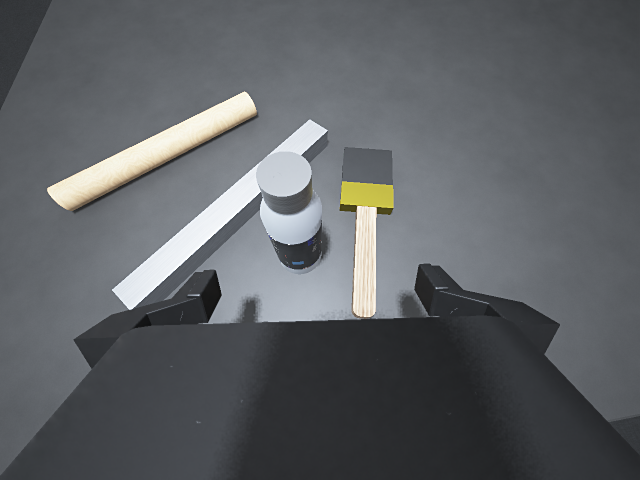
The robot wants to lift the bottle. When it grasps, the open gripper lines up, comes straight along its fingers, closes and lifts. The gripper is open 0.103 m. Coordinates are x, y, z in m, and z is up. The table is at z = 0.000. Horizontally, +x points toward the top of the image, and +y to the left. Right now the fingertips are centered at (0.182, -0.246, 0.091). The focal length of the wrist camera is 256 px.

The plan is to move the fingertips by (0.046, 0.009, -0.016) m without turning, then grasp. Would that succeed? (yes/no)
yes
